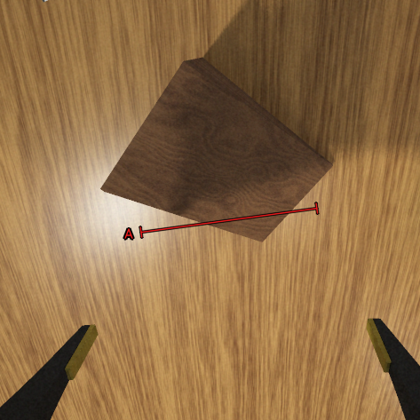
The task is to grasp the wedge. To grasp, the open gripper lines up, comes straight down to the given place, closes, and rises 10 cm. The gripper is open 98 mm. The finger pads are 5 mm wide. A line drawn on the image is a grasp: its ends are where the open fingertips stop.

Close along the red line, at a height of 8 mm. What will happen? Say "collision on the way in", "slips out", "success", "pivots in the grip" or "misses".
slips out
